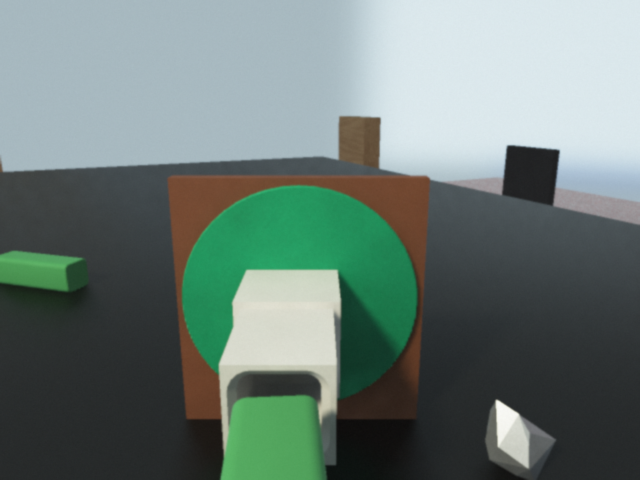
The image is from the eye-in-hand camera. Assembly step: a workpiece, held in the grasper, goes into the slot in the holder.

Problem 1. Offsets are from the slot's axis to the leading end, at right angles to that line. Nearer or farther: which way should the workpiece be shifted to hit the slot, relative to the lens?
Farther
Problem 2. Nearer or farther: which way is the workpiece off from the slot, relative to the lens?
Nearer
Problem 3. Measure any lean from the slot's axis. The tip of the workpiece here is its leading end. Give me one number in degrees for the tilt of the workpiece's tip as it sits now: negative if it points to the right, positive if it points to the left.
+4°
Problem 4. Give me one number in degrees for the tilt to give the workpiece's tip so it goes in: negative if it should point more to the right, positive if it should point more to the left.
-4°
